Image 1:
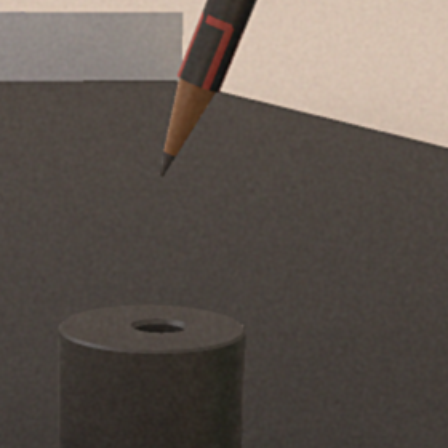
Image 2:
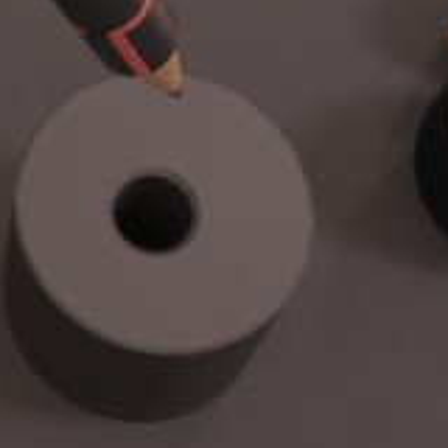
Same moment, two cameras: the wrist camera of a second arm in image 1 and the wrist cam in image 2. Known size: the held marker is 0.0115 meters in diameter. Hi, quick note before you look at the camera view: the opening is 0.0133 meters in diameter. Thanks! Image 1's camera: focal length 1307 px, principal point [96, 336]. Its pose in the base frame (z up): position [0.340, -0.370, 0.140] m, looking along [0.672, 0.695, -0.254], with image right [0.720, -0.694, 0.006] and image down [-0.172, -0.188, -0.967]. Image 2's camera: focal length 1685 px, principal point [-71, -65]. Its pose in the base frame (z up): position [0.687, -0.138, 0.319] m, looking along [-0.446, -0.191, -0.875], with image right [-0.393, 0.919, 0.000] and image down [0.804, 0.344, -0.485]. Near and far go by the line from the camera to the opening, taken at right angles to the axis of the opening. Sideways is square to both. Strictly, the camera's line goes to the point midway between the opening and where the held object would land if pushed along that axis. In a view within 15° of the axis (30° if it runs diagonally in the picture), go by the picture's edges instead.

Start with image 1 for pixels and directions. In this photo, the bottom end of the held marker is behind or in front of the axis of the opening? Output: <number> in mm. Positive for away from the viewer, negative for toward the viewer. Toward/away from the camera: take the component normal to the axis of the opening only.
-3.2
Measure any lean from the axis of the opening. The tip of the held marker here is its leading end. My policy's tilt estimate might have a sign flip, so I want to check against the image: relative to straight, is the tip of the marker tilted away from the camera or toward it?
The tip is tilted away from the camera.
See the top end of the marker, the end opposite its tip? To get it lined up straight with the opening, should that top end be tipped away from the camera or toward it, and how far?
Away from the camera, 4 degrees.
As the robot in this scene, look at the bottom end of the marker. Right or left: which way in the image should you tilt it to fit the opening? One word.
right
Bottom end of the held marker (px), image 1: [161, 175]
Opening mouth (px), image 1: [159, 325]
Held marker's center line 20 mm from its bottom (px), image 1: [190, 102]
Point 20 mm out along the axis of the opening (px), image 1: [160, 251]
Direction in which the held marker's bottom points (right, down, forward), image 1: [-0.35, 0.88, 0.31]
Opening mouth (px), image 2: [153, 211]
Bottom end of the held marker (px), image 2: [178, 95]
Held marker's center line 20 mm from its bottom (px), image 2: [145, 48]
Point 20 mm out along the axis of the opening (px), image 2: [168, 166]
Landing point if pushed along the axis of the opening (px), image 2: [147, 192]
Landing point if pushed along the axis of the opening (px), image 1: [158, 328]
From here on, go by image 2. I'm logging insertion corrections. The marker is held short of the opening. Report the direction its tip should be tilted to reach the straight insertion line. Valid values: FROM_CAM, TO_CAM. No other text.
TO_CAM
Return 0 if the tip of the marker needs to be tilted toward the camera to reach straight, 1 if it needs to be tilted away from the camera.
0
